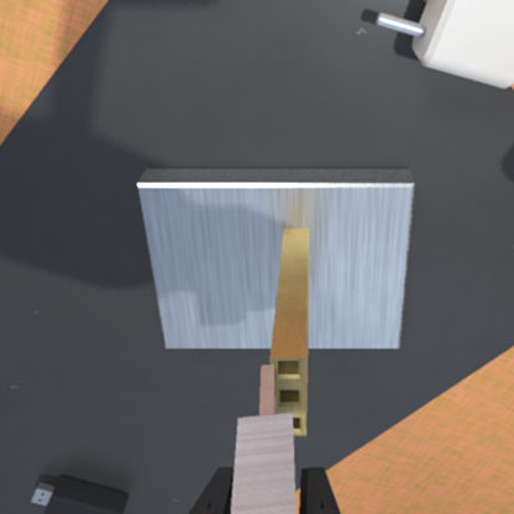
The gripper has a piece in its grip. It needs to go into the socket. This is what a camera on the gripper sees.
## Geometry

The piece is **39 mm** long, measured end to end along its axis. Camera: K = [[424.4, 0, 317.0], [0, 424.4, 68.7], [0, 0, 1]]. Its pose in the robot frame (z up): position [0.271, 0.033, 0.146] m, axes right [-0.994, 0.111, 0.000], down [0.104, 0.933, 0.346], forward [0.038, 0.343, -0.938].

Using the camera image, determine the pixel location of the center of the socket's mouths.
(288, 398)

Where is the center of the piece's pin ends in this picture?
(269, 398)

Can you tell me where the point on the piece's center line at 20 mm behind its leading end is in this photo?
(268, 485)

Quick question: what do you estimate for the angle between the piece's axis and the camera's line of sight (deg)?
57°

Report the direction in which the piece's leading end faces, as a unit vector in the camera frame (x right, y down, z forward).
[-0.09, -0.33, 0.94]

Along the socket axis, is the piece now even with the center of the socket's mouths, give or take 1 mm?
Yes

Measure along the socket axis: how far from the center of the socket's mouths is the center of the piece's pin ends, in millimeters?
0.5 mm

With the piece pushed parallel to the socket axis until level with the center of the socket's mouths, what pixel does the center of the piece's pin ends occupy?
(269, 397)

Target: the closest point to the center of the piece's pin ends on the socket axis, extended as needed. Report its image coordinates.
(288, 400)

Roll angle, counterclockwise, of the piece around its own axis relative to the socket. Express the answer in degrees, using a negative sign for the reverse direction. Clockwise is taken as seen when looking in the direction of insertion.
0

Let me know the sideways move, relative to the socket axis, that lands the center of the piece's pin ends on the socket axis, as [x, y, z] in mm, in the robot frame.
[-5.5, 1.2, 0.0]

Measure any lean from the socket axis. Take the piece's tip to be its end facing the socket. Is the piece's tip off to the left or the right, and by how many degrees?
The left, 5°

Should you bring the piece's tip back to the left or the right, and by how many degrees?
The right, 5°

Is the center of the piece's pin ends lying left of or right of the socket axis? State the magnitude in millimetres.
Left, 5.6 mm

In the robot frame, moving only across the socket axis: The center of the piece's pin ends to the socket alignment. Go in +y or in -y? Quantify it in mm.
+y, 1.2 mm

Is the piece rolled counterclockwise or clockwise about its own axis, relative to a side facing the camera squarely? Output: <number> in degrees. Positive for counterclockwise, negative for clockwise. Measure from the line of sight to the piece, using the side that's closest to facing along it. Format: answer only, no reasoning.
3

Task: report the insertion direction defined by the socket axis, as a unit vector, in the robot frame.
[0.00, 0.00, -1.00]

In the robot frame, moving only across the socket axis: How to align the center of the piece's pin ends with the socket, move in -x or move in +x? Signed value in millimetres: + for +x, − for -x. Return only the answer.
-5.5
